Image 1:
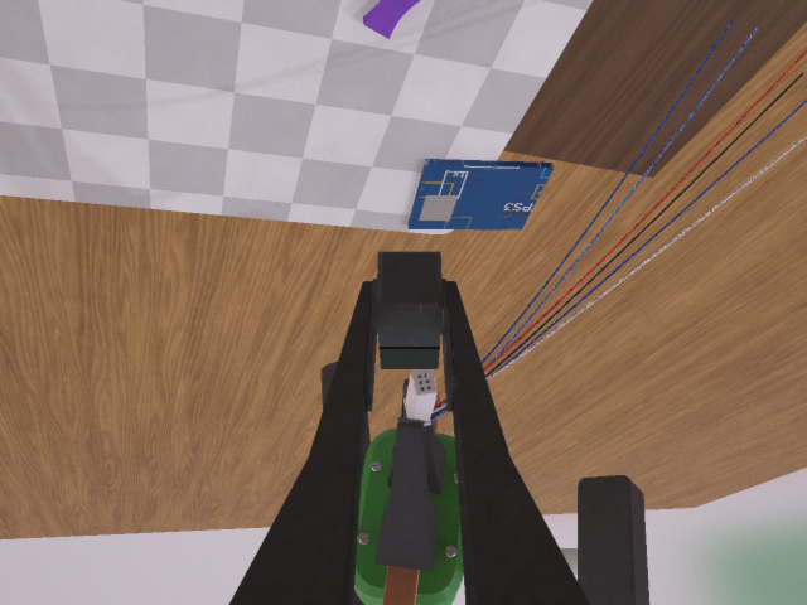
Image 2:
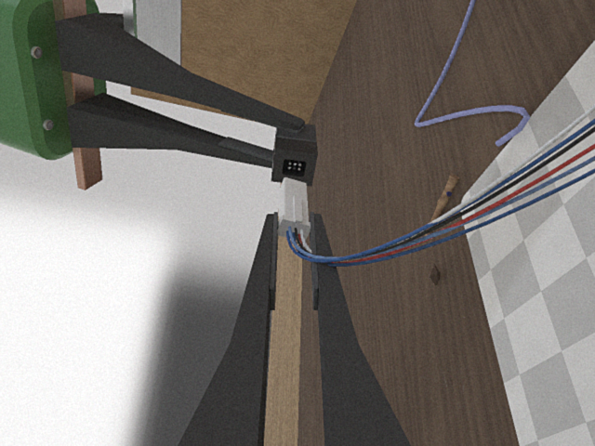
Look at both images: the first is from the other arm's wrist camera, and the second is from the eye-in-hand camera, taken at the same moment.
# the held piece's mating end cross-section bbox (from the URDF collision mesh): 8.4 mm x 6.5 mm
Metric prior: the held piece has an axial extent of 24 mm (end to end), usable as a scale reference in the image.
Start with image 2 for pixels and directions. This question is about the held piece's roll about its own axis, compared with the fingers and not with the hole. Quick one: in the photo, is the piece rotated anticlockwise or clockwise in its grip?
It's rotated clockwise in its grip.
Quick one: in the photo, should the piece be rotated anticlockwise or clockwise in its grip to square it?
It should be rotated anticlockwise in its grip.
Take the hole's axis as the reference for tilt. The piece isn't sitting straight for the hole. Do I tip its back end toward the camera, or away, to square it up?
Toward
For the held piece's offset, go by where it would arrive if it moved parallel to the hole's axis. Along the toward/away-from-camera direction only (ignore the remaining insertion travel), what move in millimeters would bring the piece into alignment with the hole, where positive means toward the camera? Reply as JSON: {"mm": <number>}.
{"mm": -4.4}
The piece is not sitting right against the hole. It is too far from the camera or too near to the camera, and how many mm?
Too near to the camera, by 4.4 mm.
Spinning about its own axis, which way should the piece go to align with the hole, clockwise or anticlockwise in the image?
It should go anticlockwise.
